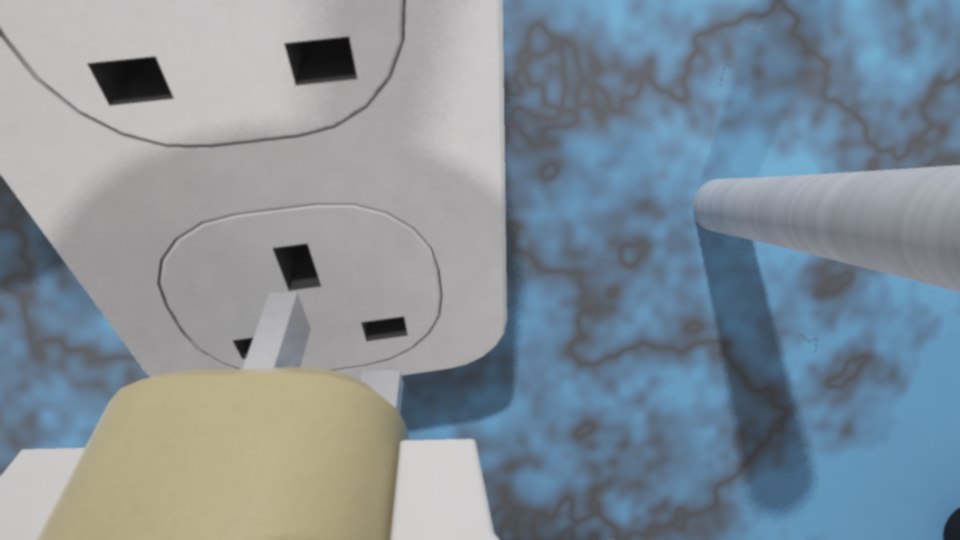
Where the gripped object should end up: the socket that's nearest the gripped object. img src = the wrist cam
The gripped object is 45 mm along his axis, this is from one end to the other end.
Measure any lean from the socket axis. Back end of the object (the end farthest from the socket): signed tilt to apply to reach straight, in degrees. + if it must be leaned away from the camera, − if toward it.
-3°

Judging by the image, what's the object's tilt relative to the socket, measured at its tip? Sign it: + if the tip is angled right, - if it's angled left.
8°

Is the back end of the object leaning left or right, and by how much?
Left, 8°

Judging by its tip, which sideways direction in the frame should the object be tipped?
Left

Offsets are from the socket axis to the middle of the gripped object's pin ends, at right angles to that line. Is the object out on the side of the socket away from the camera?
Yes
